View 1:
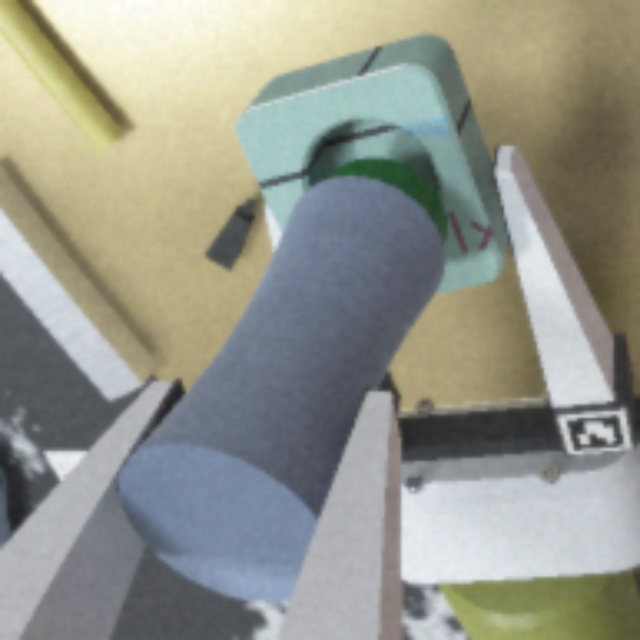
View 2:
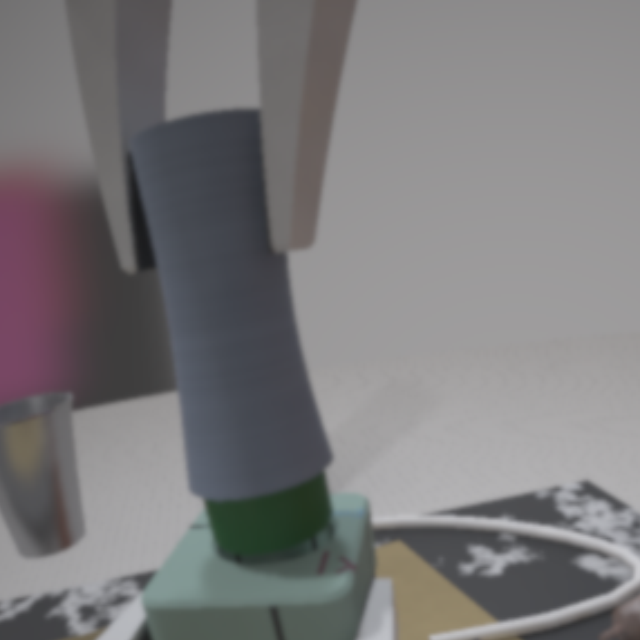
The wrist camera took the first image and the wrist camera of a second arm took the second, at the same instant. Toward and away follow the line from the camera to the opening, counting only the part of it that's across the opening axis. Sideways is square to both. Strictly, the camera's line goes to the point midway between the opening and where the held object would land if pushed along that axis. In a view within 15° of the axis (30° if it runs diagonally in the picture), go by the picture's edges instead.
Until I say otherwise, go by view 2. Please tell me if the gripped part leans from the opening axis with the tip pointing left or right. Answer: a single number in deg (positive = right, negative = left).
+3
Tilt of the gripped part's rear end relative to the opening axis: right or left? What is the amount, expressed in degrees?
Left, 3°
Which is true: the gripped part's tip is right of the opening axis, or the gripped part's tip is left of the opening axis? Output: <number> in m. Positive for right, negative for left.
0.000
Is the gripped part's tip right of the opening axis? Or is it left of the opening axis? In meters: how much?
0.000 m
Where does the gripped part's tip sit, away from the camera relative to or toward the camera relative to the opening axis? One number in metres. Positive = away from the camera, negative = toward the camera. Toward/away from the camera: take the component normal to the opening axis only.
-0.005
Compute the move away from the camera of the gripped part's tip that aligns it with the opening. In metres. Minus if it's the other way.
+0.005
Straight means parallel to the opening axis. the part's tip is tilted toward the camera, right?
yes
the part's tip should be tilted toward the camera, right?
no
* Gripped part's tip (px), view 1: (383, 215)
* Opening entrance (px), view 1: (371, 184)
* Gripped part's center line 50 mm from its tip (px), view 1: (286, 398)
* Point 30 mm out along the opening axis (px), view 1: (326, 277)
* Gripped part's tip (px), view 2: (273, 526)
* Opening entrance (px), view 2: (274, 533)
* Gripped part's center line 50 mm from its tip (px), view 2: (224, 265)
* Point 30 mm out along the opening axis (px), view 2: (251, 388)
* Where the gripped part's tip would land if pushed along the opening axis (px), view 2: (277, 543)
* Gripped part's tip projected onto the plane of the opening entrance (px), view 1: (388, 205)
